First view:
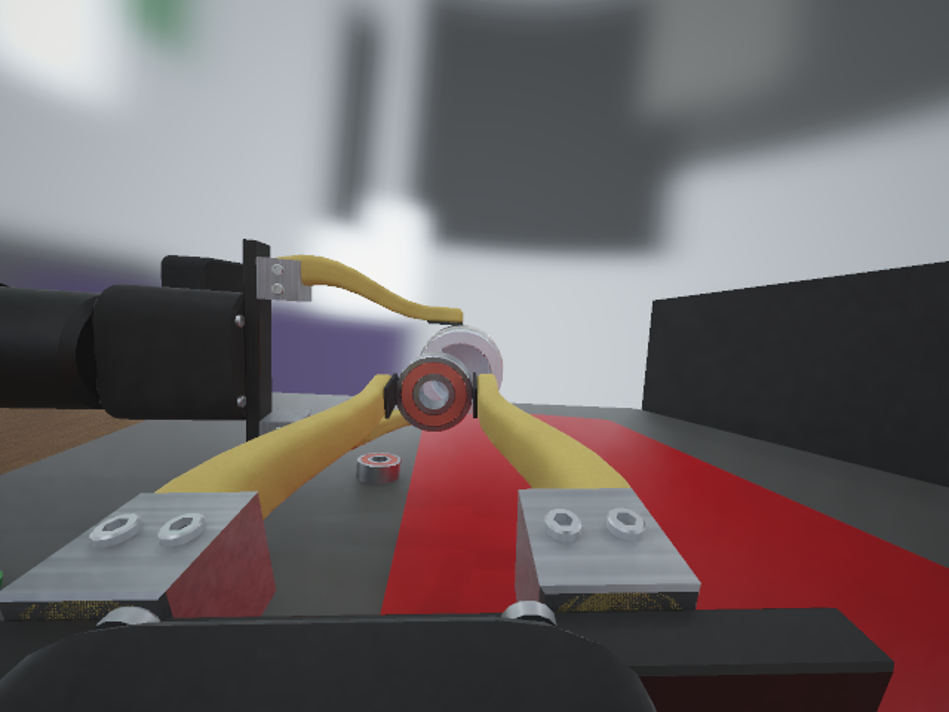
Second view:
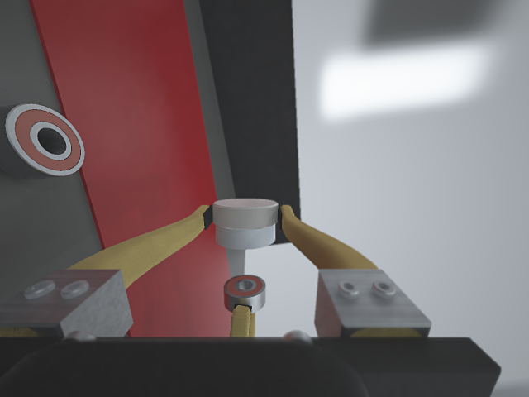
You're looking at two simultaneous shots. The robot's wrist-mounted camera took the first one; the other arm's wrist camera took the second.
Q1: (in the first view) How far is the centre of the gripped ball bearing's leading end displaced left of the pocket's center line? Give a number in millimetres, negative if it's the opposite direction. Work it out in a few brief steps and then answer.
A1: Leading end at (436, 387), pocket at (460, 374)
Gap along the axis ≈ 27.6 mm
Pushed straight in, it lands at (442, 372)
Its miss has a component of 18.3 px left
Scale that way ≈ 2.24 px/mm
Offset = 18.3 / 2.24 = 8.2 mm
Answer: 8.2
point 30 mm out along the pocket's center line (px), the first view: (458, 391)
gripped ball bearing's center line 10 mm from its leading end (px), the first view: (433, 394)
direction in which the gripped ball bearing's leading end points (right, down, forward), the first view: [-0.02, -0.15, 0.99]
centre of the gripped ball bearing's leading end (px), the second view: (244, 285)
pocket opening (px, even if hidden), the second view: (245, 238)
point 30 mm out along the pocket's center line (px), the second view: (245, 281)
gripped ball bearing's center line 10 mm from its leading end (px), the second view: (245, 299)
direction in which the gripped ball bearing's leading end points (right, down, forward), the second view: [0.00, -0.99, -0.11]
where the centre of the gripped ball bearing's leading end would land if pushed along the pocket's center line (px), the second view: (244, 242)
